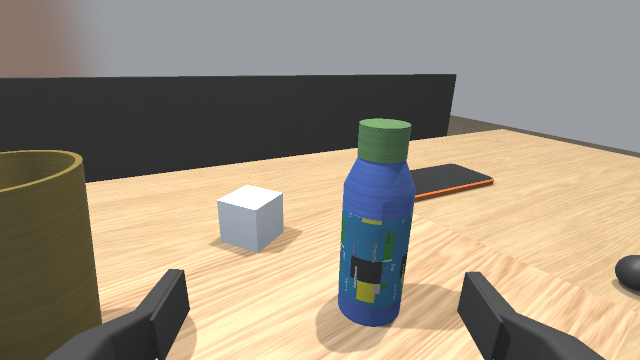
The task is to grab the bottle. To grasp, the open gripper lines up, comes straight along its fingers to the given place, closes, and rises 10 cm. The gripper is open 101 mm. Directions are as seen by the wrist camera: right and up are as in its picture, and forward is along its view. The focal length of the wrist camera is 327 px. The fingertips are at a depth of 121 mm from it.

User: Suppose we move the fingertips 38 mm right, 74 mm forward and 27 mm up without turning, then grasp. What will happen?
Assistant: It's held firmly, and lifts cleanly.

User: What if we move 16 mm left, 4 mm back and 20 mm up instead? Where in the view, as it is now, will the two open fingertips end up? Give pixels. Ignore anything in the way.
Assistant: [137, 237] and [421, 240]

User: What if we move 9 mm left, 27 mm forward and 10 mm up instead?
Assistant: [192, 246] and [416, 248]

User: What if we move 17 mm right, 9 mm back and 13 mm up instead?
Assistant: [228, 258] and [522, 261]

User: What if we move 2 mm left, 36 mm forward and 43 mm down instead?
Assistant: [214, 354] and [425, 355]
